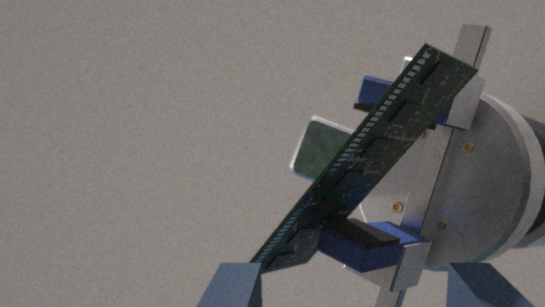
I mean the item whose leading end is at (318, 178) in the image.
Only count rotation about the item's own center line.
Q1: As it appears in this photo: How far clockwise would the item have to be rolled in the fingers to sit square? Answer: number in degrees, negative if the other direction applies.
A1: -27

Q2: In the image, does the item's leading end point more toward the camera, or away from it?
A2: toward

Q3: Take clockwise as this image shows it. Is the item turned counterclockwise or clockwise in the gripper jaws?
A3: clockwise

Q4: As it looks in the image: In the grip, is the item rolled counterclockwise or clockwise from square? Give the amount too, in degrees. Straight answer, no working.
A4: 27° clockwise
